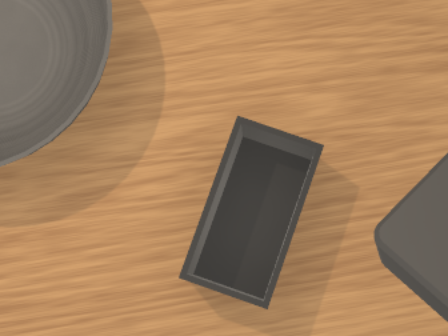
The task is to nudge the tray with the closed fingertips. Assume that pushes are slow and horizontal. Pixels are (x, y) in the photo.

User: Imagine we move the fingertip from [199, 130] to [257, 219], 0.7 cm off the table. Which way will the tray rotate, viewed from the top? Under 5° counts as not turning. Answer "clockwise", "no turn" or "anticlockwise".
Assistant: clockwise
